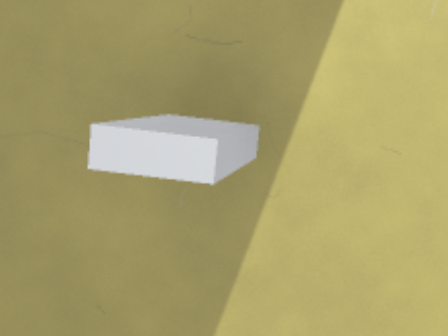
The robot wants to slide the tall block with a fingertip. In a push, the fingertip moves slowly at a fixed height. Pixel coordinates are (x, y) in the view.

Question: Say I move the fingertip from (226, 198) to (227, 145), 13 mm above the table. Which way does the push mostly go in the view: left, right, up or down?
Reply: up

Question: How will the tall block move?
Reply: It slides, and turns counterclockwise by about 30° (seen from above).
